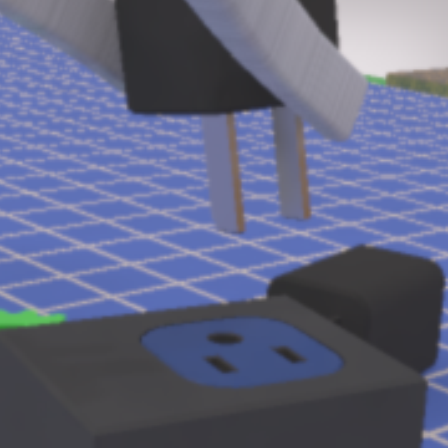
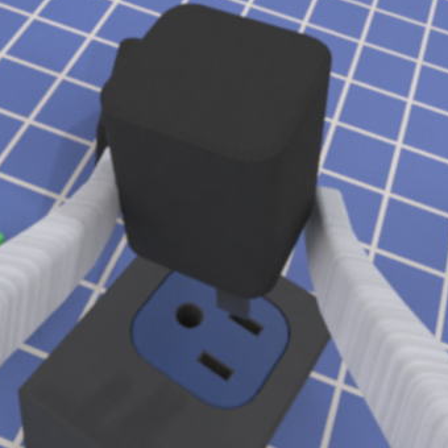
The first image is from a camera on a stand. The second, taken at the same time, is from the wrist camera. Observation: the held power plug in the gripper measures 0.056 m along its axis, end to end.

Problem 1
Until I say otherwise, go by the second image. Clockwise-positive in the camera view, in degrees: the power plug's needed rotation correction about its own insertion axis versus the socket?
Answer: 7°
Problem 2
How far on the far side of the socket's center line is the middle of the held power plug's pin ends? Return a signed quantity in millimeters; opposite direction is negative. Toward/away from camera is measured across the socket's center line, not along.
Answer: 0.8
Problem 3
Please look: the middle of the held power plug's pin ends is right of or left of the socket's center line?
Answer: Left
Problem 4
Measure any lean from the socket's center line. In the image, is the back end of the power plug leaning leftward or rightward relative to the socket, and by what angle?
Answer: Leftward, 9°
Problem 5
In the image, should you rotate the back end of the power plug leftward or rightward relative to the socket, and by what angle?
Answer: Rightward, 9°
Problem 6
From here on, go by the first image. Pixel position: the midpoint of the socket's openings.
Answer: (240, 349)
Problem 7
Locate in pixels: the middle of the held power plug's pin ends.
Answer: (246, 223)
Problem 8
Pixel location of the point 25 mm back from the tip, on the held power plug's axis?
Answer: (230, 65)
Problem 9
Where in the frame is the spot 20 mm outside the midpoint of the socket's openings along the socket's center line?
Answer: (245, 232)
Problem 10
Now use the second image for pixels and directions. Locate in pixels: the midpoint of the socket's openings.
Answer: (211, 330)
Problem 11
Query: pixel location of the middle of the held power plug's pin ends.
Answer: (223, 276)
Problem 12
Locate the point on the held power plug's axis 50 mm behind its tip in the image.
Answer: (218, 98)
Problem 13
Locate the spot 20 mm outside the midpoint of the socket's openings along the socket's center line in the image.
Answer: (225, 283)
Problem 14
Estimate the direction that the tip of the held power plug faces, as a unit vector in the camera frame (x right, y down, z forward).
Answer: [0.04, 0.67, 0.74]
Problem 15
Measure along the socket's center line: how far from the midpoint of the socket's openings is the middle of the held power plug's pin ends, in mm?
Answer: 21.3 mm
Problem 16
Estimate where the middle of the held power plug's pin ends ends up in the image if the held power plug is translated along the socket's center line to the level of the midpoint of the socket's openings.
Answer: (208, 326)
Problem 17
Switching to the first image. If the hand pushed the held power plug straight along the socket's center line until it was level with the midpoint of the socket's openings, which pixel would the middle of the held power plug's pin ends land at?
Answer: (240, 346)
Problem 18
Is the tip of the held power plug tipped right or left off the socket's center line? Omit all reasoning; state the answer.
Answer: Right
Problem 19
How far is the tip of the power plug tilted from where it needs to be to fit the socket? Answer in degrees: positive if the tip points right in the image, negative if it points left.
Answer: +8°
